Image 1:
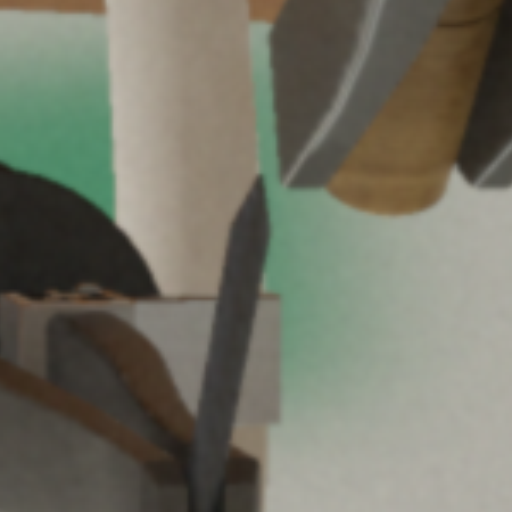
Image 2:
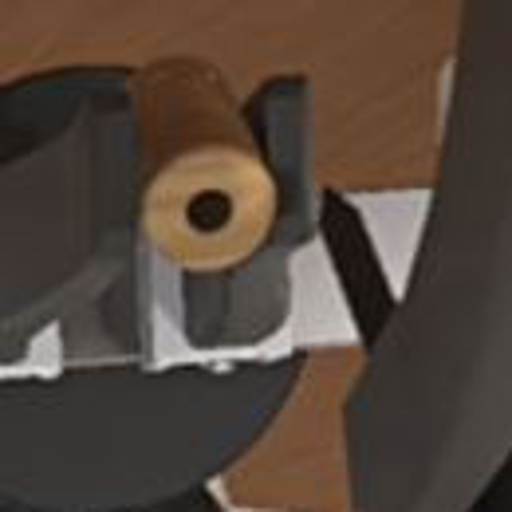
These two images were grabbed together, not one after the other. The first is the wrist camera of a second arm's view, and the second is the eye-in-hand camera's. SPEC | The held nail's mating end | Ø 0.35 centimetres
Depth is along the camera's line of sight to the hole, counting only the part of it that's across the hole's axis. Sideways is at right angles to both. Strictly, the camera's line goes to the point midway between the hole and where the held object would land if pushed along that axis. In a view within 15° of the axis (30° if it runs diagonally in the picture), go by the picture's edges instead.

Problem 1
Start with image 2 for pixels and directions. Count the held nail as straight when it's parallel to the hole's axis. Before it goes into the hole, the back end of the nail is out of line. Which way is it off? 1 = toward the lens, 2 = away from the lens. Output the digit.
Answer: 2
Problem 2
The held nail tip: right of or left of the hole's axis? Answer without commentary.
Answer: right
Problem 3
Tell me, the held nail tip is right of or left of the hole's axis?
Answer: right
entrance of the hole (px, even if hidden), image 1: (379, 175)
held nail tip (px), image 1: (260, 176)
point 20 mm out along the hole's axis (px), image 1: (334, 347)
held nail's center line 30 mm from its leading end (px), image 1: (208, 454)
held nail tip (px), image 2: (326, 188)
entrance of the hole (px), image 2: (209, 211)
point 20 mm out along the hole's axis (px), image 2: (246, 312)
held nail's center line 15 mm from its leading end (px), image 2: (365, 288)
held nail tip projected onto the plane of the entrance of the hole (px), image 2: (323, 181)
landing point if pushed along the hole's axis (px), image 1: (263, 162)
